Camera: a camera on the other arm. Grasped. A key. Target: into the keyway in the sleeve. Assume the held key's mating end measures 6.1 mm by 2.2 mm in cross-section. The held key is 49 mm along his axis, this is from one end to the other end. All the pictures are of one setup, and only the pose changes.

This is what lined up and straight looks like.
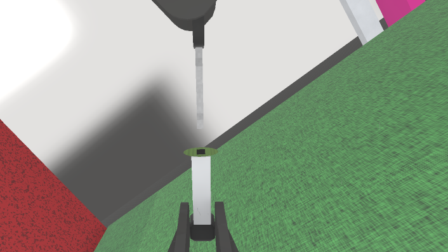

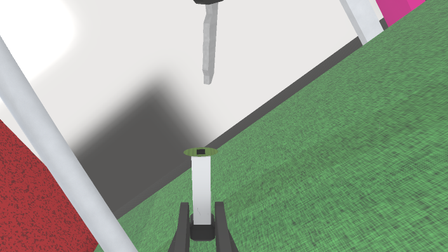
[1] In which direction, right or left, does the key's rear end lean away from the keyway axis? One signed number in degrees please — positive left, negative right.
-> -3

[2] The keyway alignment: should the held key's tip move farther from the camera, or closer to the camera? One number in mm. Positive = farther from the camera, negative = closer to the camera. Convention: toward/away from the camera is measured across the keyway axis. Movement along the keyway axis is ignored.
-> -11

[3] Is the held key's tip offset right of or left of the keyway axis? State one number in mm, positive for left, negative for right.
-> -3

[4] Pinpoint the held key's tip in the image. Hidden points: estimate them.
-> (207, 83)

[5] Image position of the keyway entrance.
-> (200, 151)

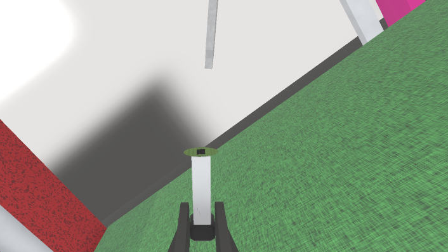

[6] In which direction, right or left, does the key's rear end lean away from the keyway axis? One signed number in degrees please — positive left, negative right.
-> -5

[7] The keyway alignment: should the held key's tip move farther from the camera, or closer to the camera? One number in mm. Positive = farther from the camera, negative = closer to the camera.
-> 6

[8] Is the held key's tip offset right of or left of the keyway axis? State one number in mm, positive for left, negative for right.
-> -3

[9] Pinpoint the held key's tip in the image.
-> (208, 68)

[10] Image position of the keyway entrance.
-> (200, 151)

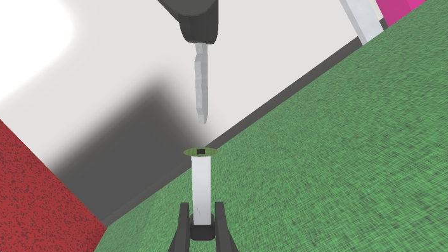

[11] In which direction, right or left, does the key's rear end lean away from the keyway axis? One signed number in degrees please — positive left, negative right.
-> 0

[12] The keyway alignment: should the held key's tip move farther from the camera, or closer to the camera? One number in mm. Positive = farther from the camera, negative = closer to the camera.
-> -1

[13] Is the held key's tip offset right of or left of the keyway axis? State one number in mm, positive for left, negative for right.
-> -1

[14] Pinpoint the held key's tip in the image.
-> (202, 123)

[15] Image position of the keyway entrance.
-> (200, 151)

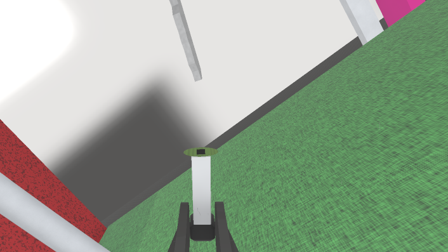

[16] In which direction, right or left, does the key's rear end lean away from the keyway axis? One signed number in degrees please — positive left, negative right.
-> 16

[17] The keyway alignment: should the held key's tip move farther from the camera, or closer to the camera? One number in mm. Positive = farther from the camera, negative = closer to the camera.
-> 0

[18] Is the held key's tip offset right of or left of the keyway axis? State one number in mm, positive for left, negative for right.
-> 0

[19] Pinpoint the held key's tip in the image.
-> (198, 80)

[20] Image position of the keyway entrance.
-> (200, 151)

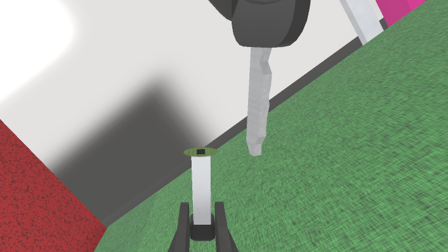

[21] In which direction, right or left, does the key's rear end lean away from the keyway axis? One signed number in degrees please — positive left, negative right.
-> 0

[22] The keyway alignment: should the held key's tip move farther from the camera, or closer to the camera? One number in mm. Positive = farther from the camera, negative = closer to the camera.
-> 27

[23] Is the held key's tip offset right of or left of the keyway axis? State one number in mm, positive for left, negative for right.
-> -16

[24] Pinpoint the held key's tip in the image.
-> (255, 154)

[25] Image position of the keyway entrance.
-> (200, 151)

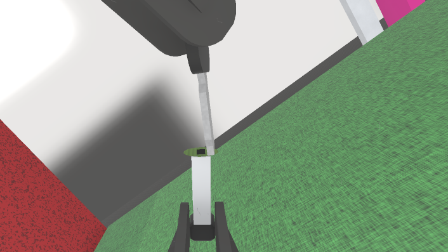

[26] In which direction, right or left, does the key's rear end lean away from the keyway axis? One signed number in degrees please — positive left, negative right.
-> 6

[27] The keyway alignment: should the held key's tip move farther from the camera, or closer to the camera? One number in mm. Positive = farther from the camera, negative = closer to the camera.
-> 8

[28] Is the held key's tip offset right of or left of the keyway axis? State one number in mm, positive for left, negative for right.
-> -3

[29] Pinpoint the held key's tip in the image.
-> (211, 154)

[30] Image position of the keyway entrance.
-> (200, 151)

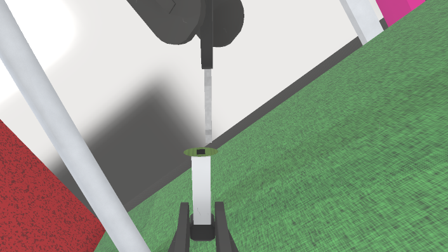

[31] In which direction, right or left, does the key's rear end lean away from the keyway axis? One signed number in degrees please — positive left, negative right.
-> 0

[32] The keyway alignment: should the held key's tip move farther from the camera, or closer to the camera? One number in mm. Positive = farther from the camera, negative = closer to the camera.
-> -2

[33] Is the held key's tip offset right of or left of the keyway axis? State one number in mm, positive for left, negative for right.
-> -3

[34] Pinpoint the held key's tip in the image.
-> (208, 141)

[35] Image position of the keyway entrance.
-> (200, 151)
